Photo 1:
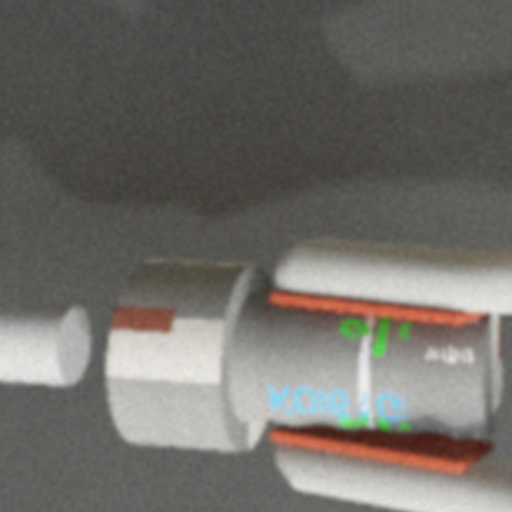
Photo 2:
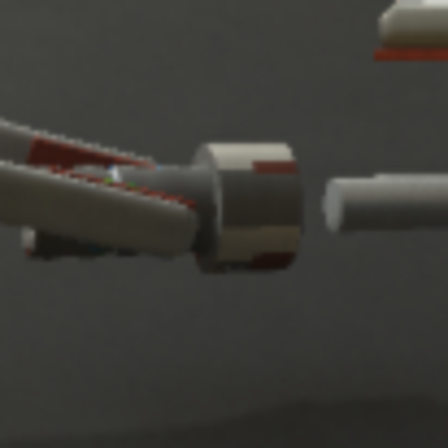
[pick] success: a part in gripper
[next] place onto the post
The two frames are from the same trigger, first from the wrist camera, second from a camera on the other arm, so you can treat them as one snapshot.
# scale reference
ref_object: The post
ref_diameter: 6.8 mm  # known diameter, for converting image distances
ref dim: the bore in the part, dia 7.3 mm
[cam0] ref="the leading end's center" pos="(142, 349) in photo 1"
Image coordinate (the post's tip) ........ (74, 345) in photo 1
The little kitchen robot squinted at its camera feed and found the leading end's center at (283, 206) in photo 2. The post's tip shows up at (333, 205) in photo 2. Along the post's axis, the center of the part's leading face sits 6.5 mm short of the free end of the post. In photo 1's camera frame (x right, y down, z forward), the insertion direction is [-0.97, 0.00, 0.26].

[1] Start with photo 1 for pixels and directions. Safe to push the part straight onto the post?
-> Yes. It's lined up and straight, so slide it straight on.
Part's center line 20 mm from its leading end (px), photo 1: (363, 363)
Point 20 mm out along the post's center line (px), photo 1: (289, 359)
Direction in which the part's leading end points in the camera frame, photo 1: [-0.97, 0.00, 0.26]
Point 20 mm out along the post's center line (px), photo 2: (176, 209)
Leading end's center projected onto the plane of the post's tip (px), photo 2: (333, 205)
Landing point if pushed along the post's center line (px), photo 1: (74, 345)
